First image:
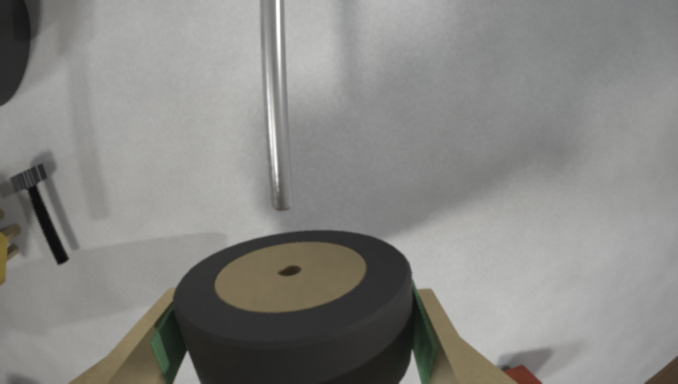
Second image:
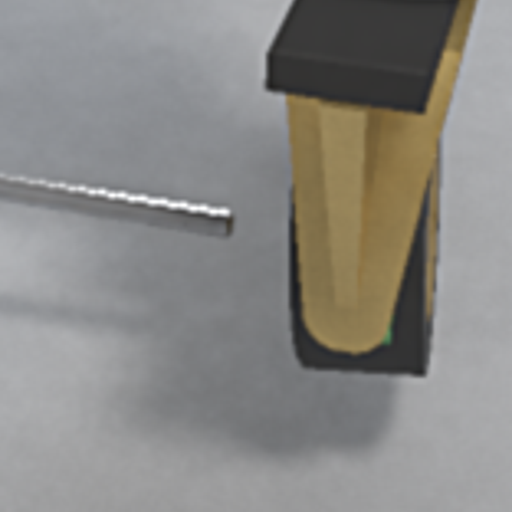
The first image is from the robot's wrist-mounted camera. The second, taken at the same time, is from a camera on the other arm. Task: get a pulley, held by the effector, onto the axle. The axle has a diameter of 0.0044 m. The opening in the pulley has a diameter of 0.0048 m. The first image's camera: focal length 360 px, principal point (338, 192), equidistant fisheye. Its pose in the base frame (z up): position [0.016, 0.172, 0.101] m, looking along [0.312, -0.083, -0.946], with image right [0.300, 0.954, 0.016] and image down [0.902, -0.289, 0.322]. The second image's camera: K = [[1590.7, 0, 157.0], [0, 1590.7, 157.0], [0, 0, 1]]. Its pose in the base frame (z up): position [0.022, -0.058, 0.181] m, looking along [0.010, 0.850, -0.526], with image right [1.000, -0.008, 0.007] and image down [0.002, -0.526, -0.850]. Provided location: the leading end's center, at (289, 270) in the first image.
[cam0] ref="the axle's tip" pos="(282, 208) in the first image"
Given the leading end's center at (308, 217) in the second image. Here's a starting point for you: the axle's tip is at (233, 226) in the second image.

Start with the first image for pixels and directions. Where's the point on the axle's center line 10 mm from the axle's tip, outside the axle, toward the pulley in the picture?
(286, 253)
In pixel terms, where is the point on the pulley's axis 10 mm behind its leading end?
(296, 312)
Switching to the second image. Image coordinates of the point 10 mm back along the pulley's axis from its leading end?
(371, 220)
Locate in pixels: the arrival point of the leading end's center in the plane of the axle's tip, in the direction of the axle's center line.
(235, 205)
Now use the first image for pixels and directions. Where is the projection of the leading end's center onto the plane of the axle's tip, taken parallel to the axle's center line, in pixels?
(284, 215)
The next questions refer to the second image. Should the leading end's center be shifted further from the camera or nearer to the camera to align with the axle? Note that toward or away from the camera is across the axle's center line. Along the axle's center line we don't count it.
further
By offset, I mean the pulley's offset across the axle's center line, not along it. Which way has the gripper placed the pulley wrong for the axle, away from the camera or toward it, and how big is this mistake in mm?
Toward the camera, 1.3 mm.
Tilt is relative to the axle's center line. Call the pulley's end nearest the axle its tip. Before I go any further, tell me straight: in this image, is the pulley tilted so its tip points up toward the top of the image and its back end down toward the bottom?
No
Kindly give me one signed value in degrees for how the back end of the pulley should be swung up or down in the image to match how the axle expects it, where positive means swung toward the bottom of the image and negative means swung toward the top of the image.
+6°
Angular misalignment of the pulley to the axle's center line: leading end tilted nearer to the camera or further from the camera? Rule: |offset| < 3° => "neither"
neither
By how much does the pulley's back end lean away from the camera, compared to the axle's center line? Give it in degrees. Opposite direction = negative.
1
